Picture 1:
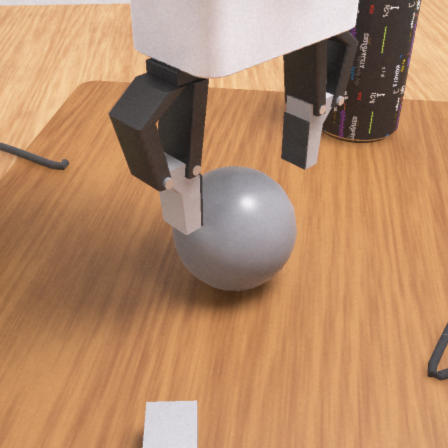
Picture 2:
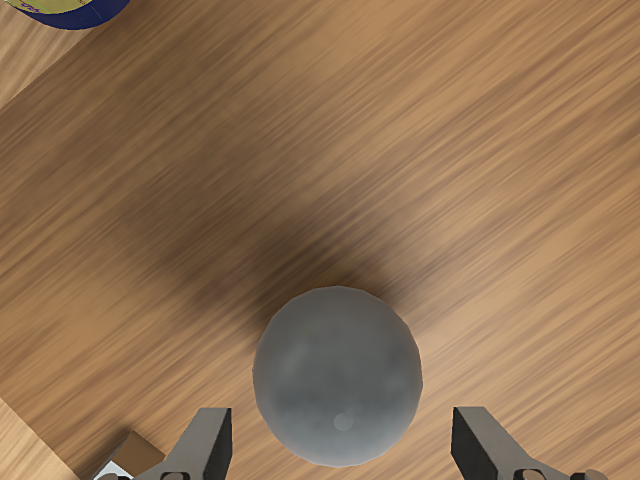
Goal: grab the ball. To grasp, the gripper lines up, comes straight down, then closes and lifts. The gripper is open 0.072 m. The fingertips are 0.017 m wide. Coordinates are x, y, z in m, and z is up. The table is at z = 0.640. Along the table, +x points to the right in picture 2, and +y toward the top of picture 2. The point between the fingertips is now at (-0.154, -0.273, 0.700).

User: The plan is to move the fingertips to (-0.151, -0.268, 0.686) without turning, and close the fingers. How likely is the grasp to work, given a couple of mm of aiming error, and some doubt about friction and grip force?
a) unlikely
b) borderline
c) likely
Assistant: b

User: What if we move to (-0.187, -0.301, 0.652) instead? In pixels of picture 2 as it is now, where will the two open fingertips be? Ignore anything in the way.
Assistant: (185, 419) and (339, 419)

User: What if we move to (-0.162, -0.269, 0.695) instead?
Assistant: (211, 411) and (422, 410)

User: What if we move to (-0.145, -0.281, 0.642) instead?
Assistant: (277, 368) and (424, 368)

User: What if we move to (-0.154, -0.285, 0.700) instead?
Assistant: (233, 464) and (450, 463)
